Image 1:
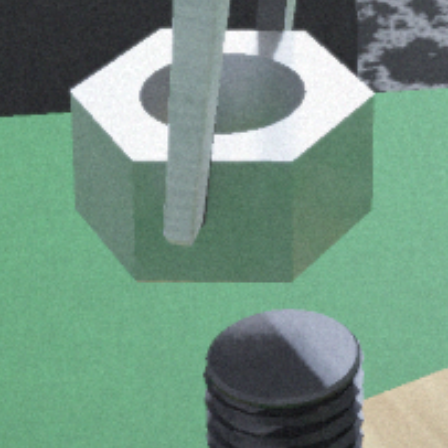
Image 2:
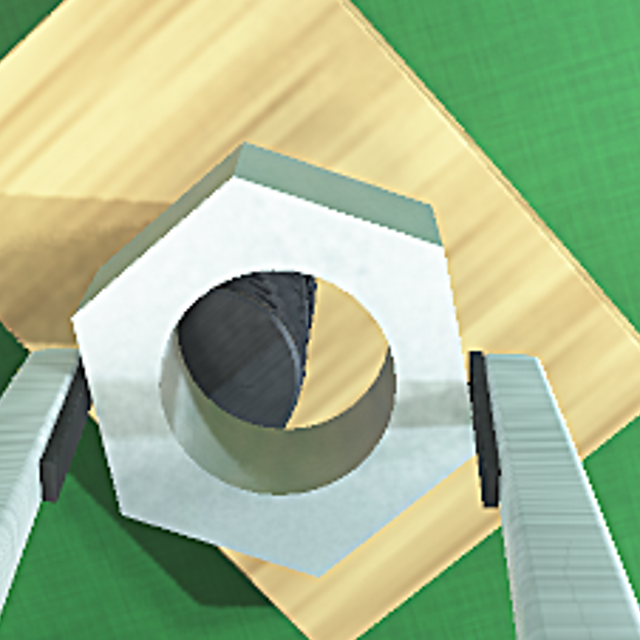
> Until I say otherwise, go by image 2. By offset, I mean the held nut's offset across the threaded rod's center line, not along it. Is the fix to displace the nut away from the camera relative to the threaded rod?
Yes

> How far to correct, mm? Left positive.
7 mm

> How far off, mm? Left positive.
-7 mm
